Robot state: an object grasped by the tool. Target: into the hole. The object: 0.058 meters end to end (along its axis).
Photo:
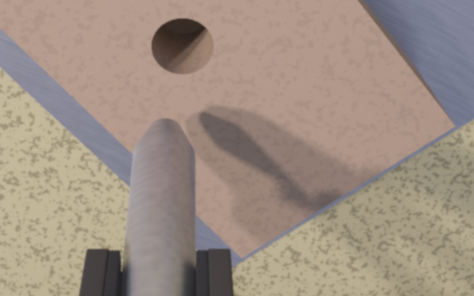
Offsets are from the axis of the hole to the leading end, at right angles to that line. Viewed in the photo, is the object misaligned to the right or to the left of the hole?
Left

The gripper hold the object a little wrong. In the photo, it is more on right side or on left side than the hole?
Left side

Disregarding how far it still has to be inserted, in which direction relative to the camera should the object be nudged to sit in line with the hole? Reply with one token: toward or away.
toward

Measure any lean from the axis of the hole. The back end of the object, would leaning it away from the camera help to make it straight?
No
